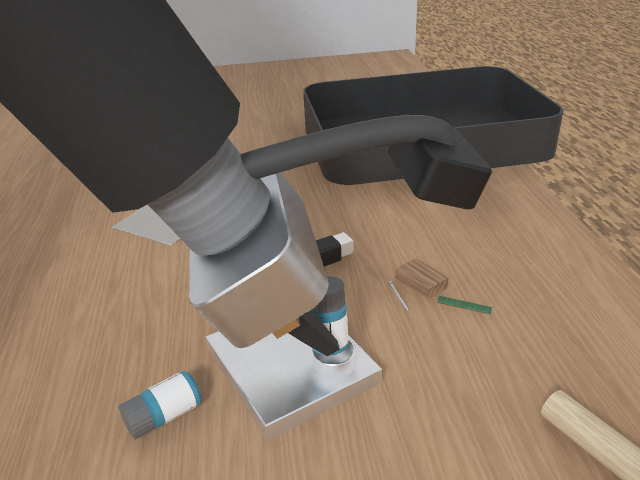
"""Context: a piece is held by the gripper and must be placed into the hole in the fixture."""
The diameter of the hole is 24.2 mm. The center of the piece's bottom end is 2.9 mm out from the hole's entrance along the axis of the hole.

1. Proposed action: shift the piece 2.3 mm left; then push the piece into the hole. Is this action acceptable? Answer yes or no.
No. That move goes the wrong way. Tilt the piece's top 7° closer to the camera, pivoting on its lower end. Move the piece 2.3 mm right. Then guide it straight in.
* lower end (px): [329, 346]
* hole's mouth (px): [333, 349]
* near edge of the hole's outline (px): [334, 363]
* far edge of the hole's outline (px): [333, 335]
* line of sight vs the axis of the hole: 47°
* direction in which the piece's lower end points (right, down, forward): [0.07, 0.90, 0.43]
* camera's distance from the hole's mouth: 36.9 cm
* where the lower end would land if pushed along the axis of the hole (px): [330, 349]
